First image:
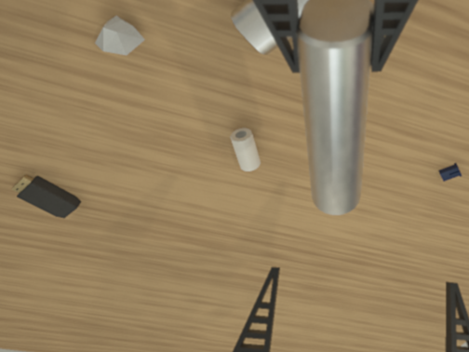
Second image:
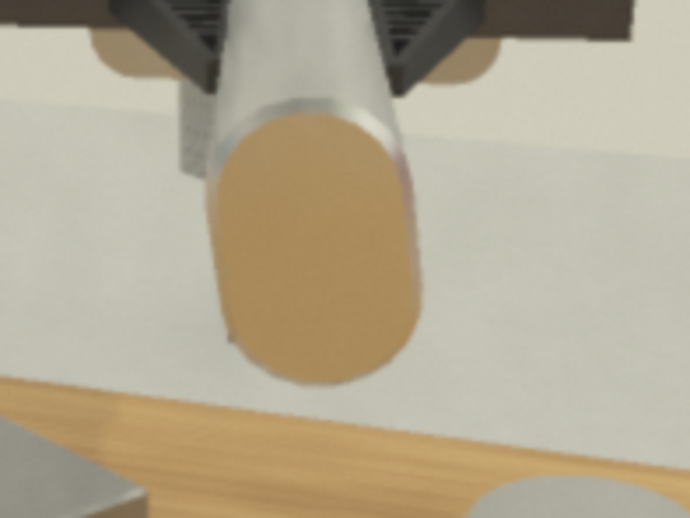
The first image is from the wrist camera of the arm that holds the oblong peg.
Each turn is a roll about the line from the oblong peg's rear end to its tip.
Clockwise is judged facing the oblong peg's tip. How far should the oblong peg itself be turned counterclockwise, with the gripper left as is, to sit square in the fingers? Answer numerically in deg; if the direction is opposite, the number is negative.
-7.6
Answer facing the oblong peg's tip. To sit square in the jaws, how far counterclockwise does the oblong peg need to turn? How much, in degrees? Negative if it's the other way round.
-7.6
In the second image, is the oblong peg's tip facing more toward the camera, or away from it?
toward
